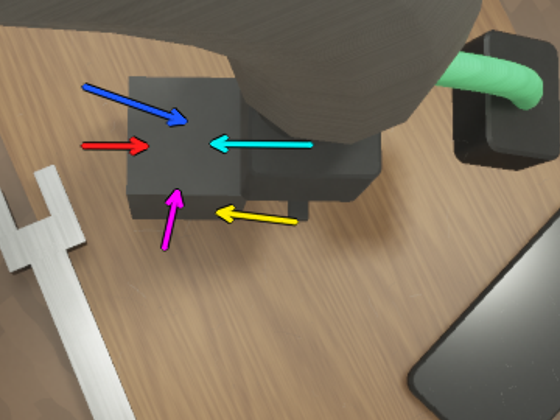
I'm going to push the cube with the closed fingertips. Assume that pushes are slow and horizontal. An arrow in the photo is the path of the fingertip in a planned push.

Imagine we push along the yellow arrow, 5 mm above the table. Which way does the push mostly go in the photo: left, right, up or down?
left

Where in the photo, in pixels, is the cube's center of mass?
(187, 152)

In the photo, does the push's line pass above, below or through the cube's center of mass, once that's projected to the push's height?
Below it

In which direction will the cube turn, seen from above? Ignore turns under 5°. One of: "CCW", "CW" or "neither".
CW
